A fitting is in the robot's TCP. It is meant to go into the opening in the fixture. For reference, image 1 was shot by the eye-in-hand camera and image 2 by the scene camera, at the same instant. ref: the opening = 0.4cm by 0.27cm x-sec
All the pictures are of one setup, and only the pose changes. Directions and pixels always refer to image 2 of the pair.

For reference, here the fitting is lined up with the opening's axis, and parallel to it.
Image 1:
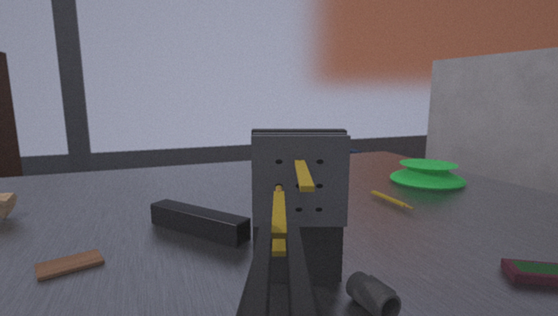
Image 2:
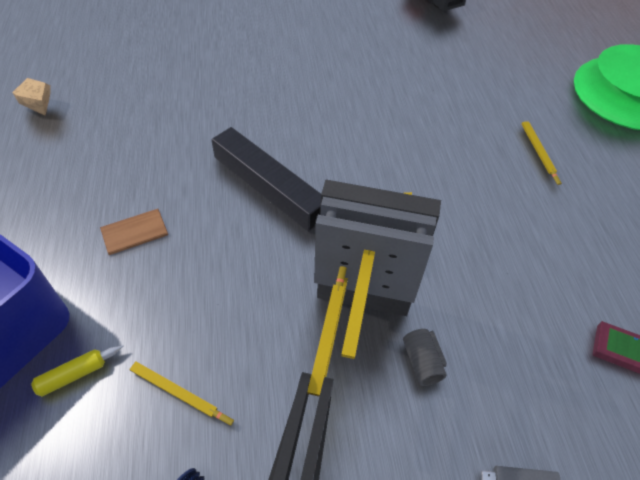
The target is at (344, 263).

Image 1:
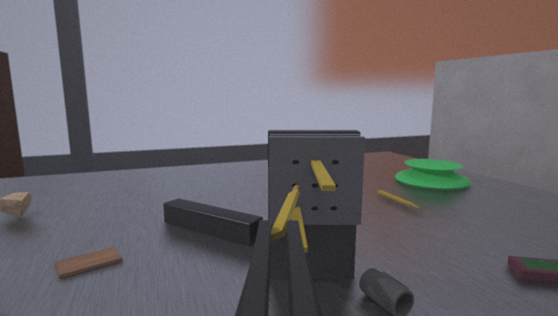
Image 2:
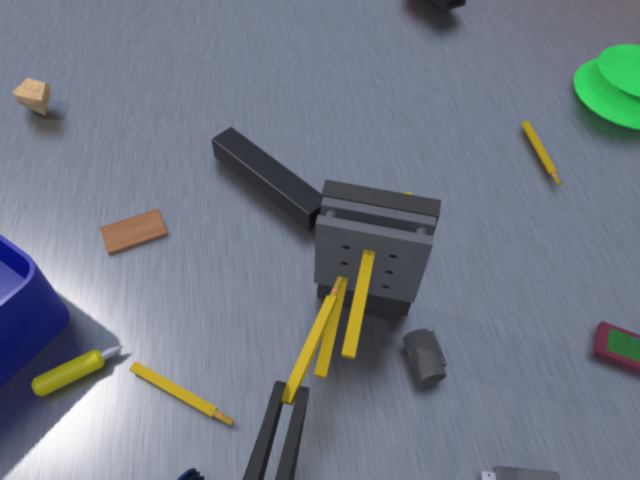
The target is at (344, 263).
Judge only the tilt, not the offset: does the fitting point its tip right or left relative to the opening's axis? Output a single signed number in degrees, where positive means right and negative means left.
9
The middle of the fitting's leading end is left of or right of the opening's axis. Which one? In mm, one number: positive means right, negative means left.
0
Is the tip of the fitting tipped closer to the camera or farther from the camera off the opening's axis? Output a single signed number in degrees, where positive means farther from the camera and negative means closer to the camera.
-1
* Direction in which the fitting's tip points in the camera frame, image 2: [0.37, -0.75, 0.55]

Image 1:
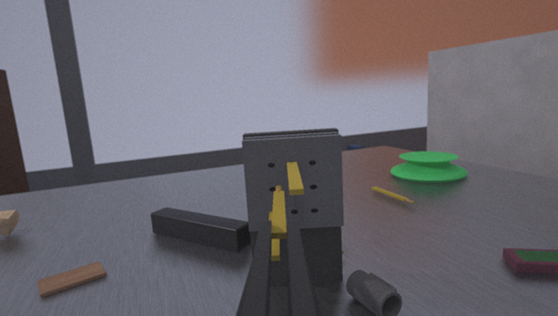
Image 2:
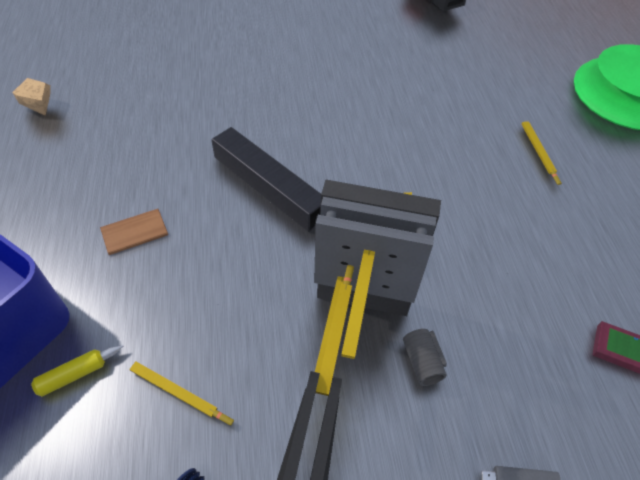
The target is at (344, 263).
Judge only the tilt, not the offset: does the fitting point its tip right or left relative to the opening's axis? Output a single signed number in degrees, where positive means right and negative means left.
0
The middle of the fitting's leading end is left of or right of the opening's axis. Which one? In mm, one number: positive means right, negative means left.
3
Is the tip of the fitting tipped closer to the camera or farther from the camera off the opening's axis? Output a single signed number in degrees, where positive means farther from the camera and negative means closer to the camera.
0
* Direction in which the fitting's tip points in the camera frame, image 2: [0.22, -0.78, 0.58]

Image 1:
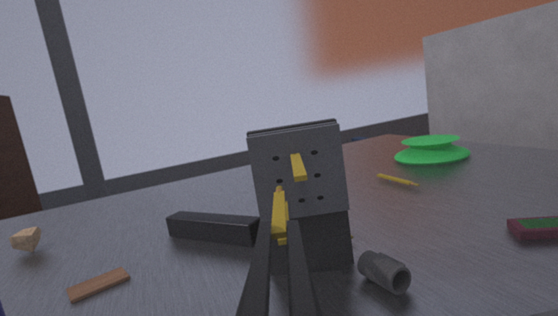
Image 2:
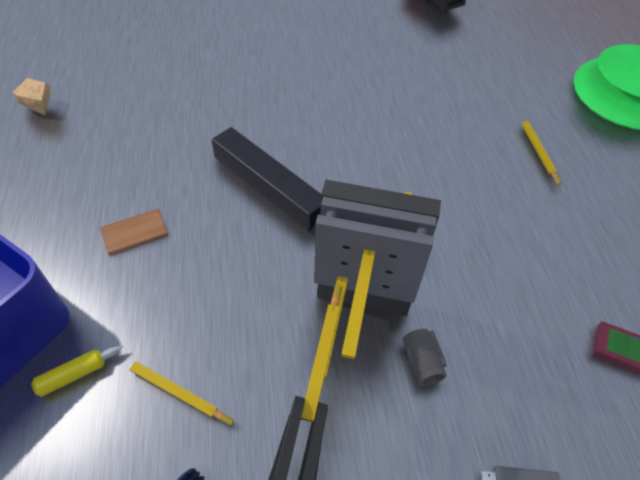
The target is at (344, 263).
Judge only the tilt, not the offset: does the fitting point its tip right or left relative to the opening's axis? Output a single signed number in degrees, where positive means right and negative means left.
0
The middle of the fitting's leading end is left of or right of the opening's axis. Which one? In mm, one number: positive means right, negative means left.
0
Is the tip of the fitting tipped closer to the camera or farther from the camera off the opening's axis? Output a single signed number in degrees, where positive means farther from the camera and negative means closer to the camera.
0
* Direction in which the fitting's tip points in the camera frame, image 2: [0.22, -0.78, 0.59]

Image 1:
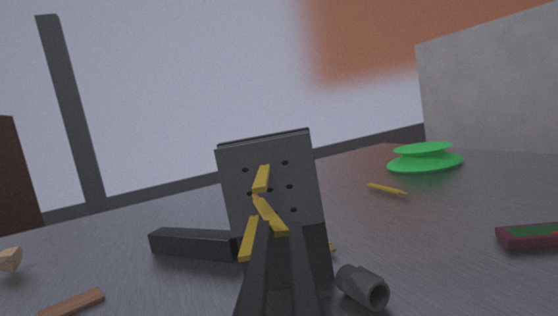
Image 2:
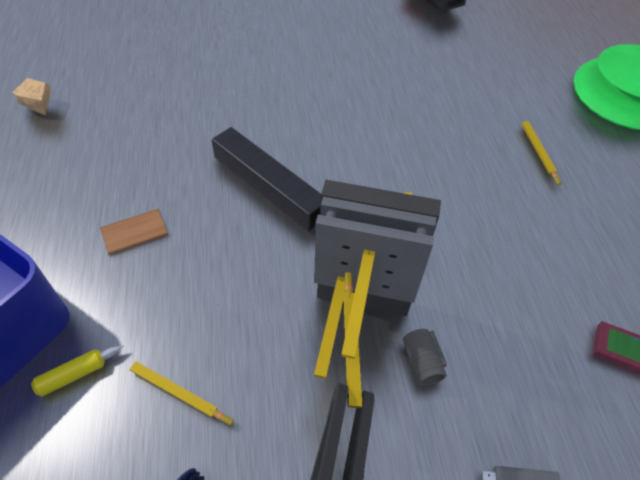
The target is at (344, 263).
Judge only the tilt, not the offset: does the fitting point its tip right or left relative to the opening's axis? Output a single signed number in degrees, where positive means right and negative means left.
-13
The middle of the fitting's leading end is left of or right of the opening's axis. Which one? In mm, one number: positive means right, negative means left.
3
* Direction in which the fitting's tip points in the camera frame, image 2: [-0.01, -0.81, 0.59]

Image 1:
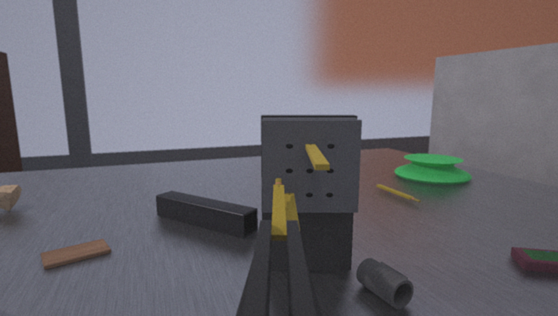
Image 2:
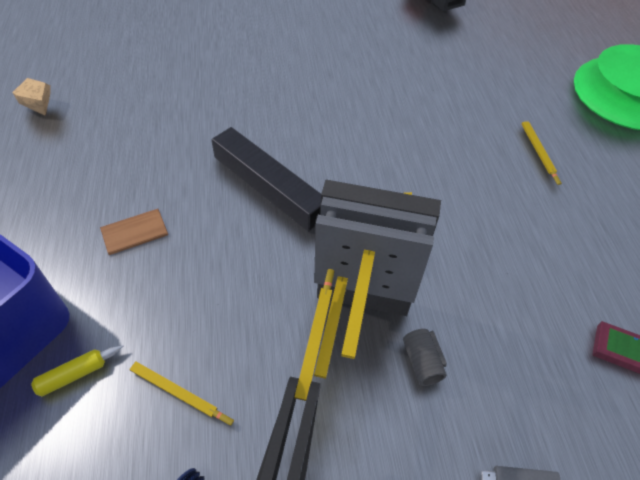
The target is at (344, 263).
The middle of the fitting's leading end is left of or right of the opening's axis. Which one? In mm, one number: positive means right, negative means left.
-6
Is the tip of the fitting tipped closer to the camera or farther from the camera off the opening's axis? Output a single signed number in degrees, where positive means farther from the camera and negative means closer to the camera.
-4
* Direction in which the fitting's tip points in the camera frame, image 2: [0.21, -0.83, 0.52]
